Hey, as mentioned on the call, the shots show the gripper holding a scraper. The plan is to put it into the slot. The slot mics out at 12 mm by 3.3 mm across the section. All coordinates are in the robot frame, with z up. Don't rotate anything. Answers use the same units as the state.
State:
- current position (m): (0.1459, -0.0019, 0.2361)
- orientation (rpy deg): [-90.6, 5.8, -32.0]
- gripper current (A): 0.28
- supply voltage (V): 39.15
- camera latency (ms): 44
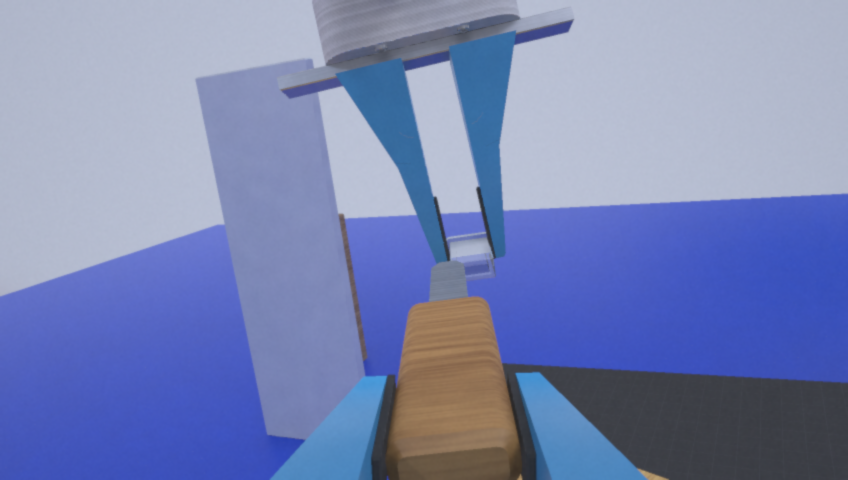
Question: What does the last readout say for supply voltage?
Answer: 39.15 V

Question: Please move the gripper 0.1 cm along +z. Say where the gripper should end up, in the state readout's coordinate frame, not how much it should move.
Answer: (0.1459, -0.0019, 0.2371)
